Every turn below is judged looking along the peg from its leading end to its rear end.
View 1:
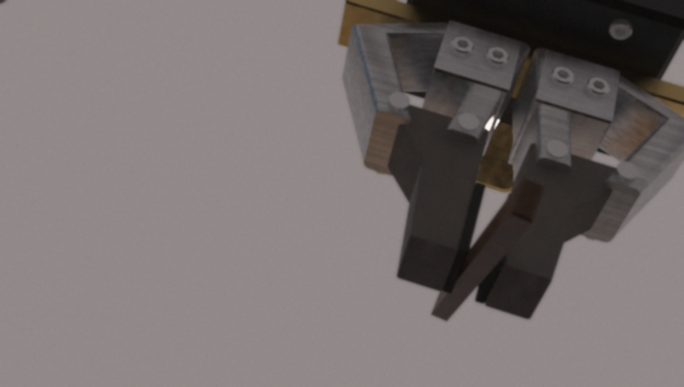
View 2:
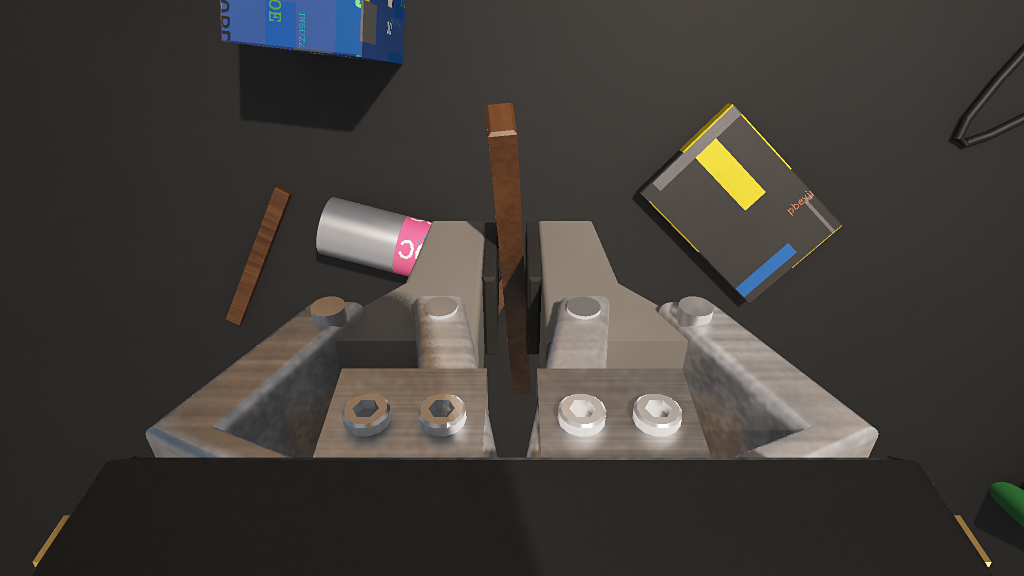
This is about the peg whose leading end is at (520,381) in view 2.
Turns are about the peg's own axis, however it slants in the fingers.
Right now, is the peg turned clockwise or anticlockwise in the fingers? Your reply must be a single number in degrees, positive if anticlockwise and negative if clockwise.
-5
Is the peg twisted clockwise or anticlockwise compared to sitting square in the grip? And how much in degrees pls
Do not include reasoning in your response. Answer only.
5° clockwise
